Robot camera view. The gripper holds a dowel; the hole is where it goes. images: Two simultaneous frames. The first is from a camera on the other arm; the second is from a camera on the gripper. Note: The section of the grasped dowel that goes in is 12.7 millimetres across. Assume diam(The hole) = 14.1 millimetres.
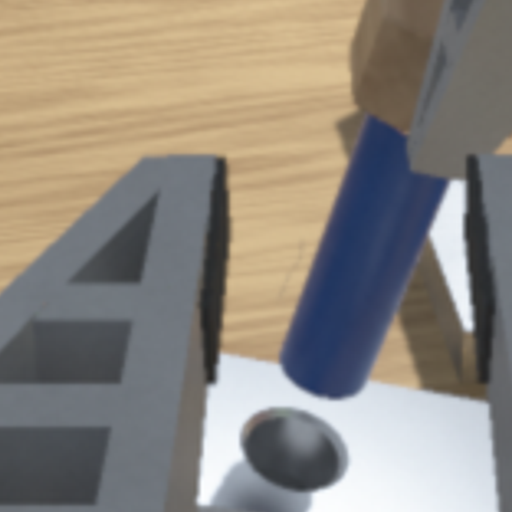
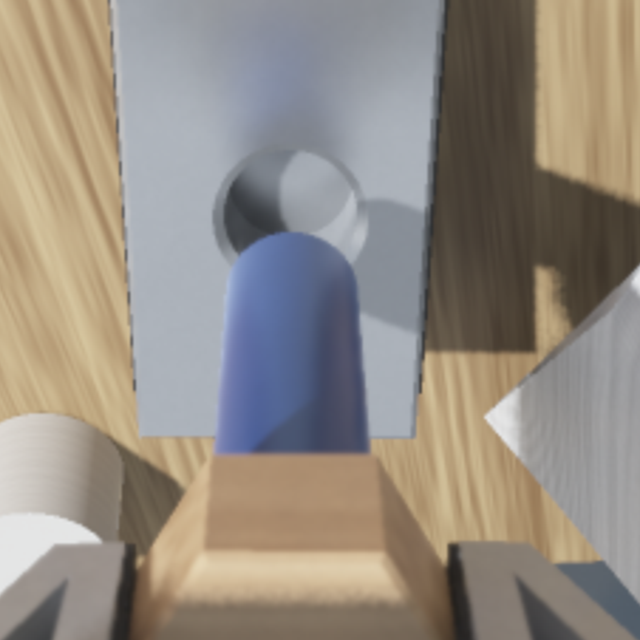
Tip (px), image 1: (322, 369)
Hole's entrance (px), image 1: (294, 448)
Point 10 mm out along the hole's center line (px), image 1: (313, 400)
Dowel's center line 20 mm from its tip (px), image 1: (364, 260)
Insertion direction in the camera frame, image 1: [-0.29, 0.73, 0.62]
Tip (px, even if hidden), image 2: (292, 292)
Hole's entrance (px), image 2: (290, 220)
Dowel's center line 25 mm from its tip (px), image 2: (292, 422)
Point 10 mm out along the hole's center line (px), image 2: (290, 260)
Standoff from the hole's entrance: 16.2 mm
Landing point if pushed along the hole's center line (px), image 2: (291, 225)
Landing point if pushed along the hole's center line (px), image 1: (291, 448)
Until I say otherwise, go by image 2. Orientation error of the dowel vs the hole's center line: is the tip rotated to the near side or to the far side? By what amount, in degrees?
0.1 deg to the near side
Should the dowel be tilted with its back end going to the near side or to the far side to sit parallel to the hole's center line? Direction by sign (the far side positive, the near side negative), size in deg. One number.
-0.1
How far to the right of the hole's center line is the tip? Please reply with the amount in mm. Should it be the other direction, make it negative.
0.1
